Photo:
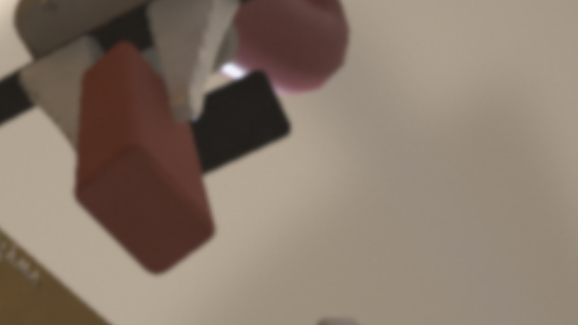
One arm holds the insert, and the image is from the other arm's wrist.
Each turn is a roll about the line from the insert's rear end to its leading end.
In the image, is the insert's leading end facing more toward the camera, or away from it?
Toward
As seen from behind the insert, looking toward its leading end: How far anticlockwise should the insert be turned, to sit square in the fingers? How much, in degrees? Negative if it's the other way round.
12.5
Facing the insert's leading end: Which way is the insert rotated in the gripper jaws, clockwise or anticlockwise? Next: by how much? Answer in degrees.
Anticlockwise, 12.5 degrees
